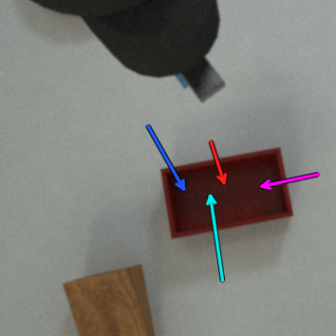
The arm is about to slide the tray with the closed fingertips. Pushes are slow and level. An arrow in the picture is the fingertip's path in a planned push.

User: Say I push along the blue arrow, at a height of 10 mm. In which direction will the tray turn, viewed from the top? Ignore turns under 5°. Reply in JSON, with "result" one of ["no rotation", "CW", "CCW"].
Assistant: {"result": "CCW"}
